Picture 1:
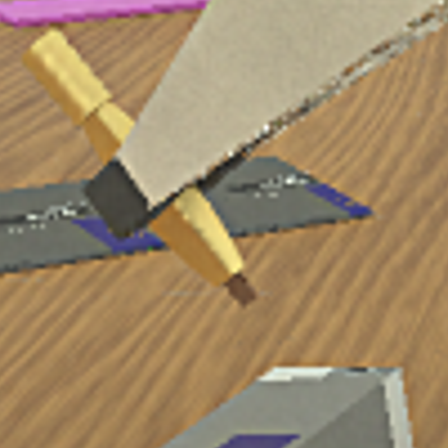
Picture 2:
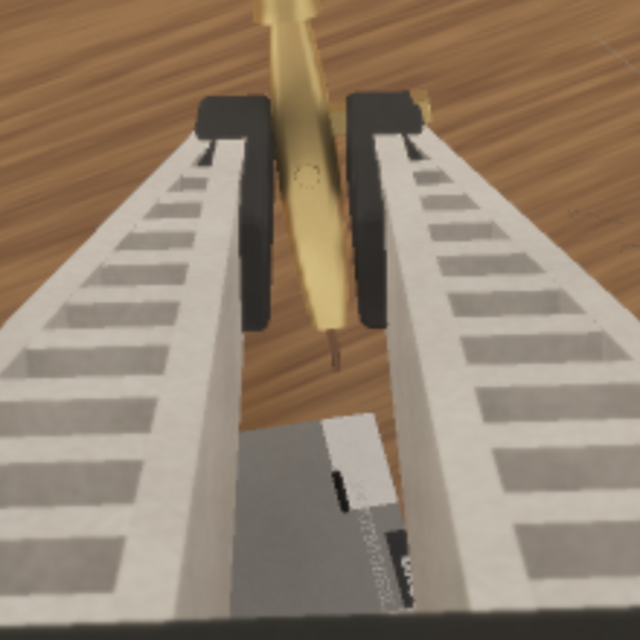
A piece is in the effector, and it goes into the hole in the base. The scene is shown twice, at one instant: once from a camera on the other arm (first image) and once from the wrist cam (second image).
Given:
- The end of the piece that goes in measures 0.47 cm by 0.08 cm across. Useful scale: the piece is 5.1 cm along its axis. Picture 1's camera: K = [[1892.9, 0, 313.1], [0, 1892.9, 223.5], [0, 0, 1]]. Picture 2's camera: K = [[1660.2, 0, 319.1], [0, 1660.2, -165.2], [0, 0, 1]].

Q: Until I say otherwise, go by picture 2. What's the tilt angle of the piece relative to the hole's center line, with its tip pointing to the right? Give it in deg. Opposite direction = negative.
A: 17

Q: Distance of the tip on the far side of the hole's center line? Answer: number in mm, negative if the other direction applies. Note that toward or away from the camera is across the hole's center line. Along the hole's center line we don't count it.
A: 6.5

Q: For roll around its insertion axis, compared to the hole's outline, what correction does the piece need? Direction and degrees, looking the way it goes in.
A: Counterclockwise 12°

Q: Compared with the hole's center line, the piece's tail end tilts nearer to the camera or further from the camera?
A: Further

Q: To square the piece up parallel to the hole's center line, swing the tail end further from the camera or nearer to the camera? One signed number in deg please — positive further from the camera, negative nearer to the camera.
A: -27

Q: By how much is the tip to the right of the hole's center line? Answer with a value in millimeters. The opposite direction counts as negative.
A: -2.7

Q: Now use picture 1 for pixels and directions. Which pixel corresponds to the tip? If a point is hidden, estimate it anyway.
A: (251, 301)

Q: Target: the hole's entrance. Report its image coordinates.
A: (305, 379)

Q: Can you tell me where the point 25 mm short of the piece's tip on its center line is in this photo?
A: (147, 175)

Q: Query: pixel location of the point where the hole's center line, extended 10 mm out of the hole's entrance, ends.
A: (294, 317)

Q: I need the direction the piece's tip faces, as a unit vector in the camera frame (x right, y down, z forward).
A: [0.64, 0.77, 0.02]

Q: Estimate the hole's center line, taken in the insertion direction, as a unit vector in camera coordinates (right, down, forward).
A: [0.17, 0.96, 0.21]

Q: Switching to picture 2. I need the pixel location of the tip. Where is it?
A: (336, 362)

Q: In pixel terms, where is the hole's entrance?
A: (341, 491)

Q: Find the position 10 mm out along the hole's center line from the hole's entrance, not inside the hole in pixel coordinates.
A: (350, 437)

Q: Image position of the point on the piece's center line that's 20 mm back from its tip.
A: (310, 180)

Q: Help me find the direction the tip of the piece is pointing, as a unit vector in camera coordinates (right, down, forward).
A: [0.13, 0.98, 0.15]

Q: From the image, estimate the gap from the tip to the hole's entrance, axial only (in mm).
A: 12.7 mm

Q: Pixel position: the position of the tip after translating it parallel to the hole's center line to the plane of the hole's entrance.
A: (325, 432)

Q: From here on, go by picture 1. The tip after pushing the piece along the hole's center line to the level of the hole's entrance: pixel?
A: (265, 380)

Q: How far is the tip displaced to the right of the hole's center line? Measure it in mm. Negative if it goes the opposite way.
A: -6.0

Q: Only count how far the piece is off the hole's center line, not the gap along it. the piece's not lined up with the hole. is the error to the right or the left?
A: to the left

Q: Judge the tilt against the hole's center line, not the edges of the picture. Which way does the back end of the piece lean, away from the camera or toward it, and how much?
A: Away from the camera, 12 degrees.
